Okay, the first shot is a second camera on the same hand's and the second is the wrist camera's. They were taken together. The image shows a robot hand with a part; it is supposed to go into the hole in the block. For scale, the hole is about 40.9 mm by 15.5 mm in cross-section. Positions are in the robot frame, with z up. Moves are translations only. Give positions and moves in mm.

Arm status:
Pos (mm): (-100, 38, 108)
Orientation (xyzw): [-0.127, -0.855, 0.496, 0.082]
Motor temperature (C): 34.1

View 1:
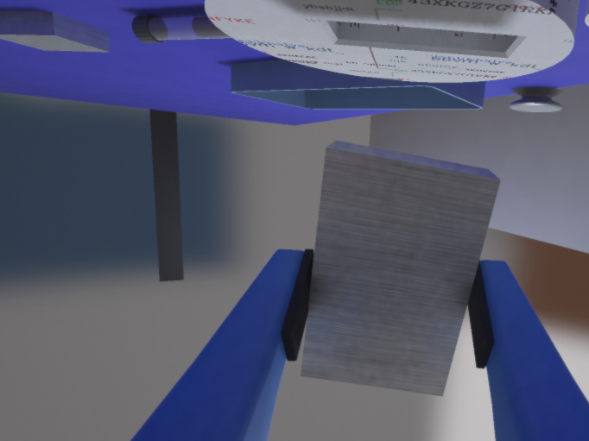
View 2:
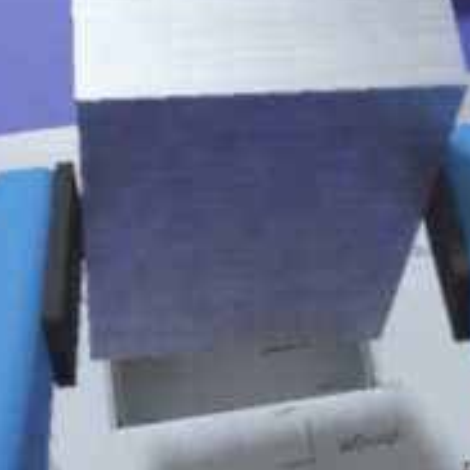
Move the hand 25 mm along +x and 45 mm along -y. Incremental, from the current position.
(25, -45, 0)
